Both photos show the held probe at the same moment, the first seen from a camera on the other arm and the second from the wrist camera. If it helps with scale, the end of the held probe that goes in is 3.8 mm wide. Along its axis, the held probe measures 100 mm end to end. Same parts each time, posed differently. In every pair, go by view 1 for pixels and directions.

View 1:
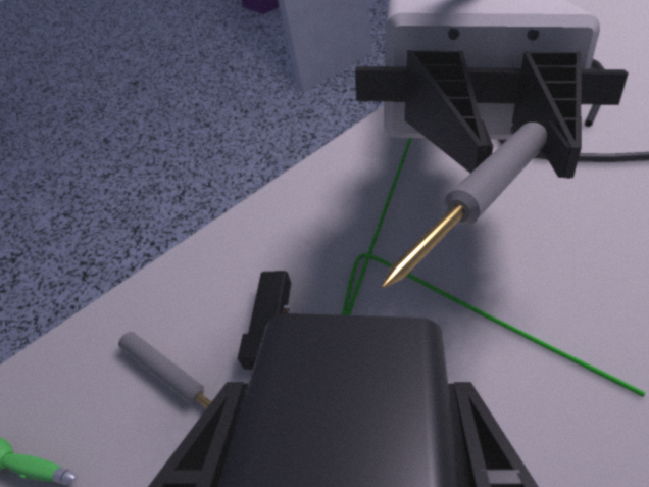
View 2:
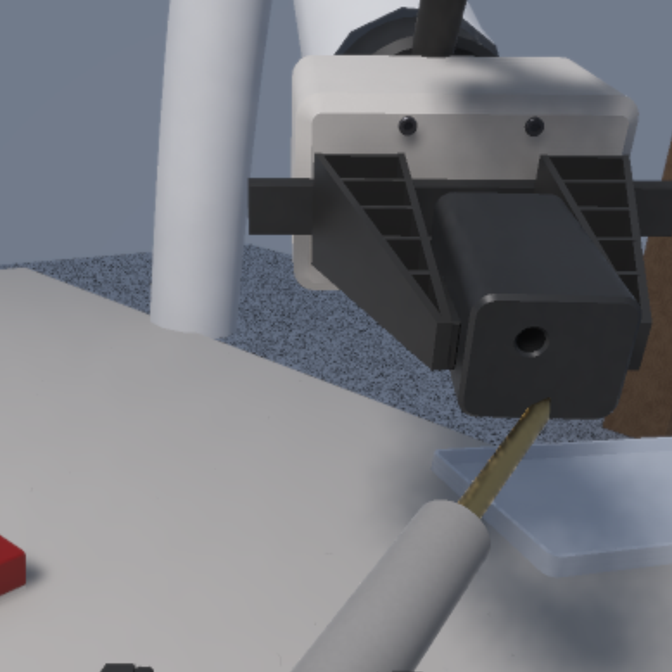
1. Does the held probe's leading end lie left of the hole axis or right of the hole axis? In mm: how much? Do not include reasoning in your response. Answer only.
1.1 mm right
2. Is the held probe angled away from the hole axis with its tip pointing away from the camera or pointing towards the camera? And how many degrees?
1 deg away
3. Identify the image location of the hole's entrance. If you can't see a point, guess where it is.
(375, 349)
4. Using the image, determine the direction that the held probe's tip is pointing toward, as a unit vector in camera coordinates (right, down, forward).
[-0.56, 0.46, -0.69]

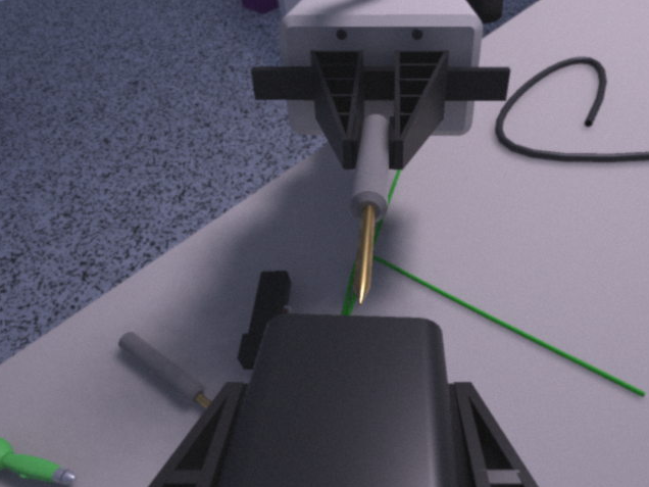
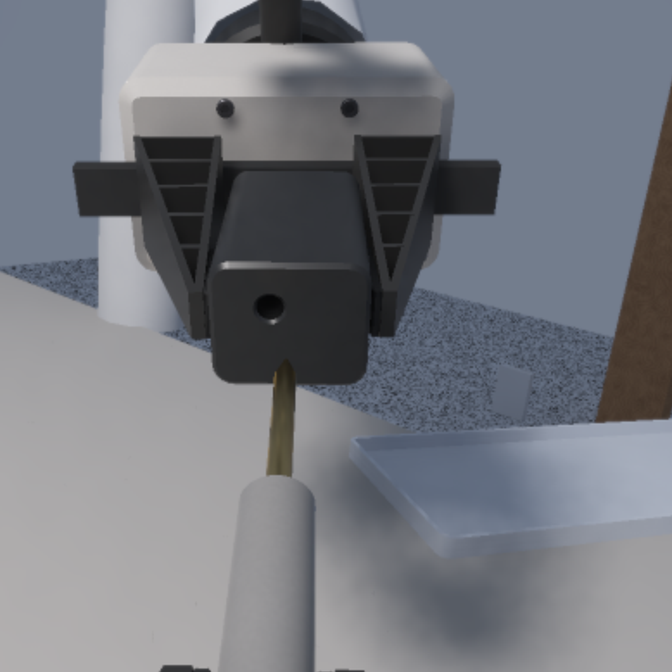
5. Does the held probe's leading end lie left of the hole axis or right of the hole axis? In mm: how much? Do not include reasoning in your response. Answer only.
3.5 mm left
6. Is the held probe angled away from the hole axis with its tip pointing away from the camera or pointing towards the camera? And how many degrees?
0 deg
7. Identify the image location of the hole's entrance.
(375, 349)
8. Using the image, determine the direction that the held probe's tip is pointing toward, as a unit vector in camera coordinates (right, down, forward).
[-0.04, 0.56, -0.83]

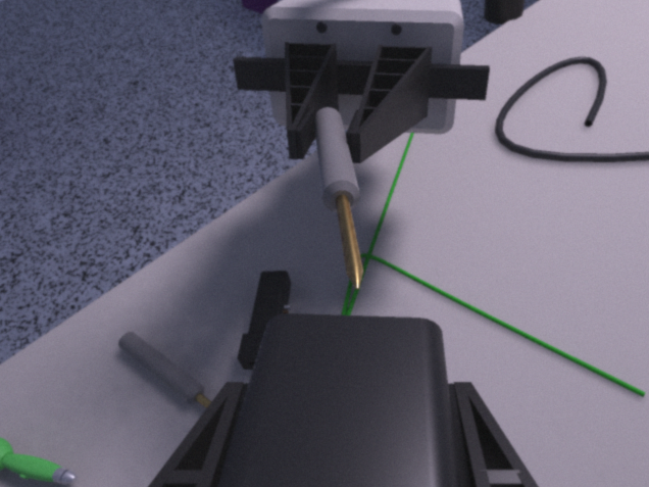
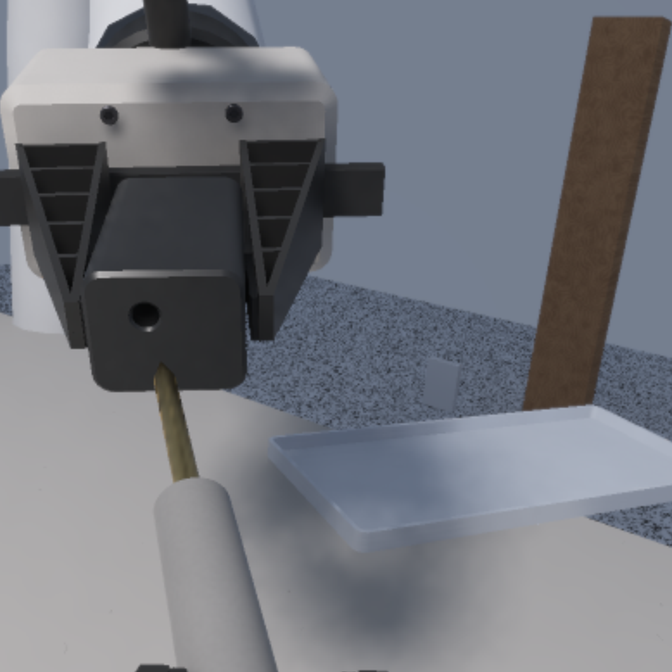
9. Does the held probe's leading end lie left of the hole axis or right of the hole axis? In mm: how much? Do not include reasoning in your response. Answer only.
4.3 mm left
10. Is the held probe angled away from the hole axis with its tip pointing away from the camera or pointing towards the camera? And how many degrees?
1 deg towards
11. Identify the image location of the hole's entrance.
(375, 349)
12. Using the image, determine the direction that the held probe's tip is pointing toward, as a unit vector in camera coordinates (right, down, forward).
[0.14, 0.55, -0.82]

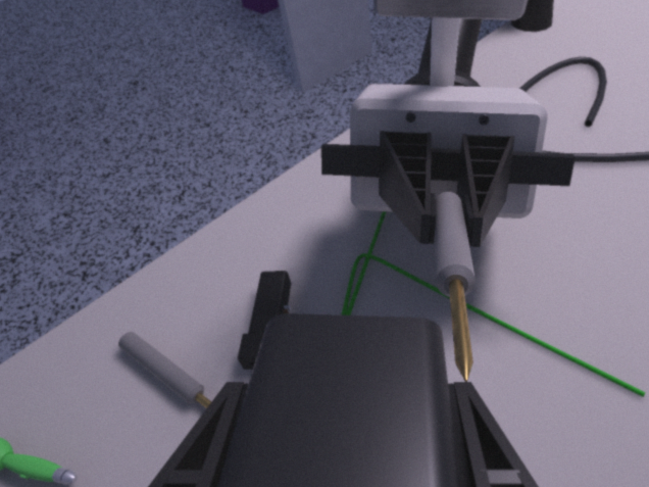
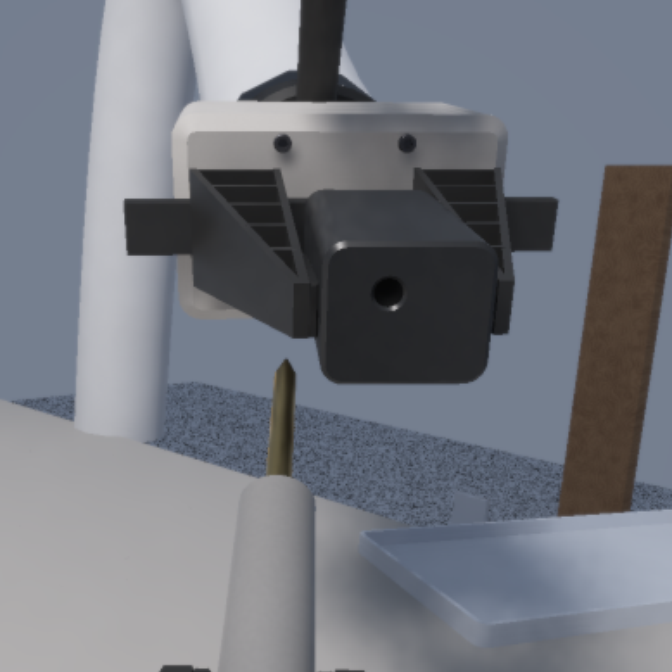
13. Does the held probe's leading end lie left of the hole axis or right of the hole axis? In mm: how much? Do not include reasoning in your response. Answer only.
17.1 mm right
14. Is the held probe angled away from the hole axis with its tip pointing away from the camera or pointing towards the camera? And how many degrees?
10 deg towards
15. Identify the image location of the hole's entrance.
(375, 349)
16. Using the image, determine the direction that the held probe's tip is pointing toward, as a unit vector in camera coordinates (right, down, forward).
[-0.11, 0.40, -0.91]
